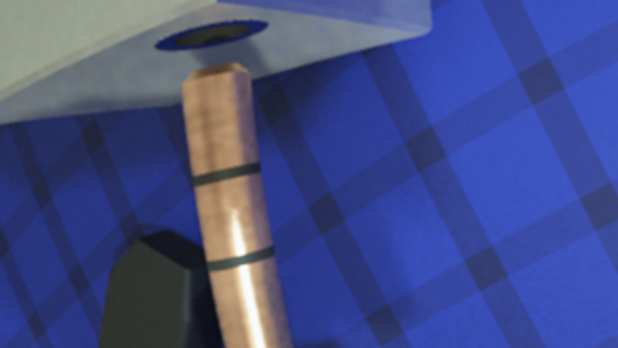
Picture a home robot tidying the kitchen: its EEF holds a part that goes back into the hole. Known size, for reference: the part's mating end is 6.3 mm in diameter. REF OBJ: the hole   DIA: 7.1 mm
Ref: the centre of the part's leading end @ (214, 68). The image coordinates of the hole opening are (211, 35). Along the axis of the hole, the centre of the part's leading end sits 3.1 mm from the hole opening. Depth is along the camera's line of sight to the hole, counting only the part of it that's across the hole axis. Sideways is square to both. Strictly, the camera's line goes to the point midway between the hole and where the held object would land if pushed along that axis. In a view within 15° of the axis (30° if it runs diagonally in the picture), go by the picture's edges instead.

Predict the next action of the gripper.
It's lined up and straight, so slide it straight in.
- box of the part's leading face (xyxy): [190, 63, 238, 74]
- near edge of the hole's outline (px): (211, 27)
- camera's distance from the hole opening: 7.5 cm
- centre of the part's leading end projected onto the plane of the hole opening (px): (211, 35)
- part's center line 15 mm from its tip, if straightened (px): (237, 235)
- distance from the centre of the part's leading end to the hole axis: 0.0001 m
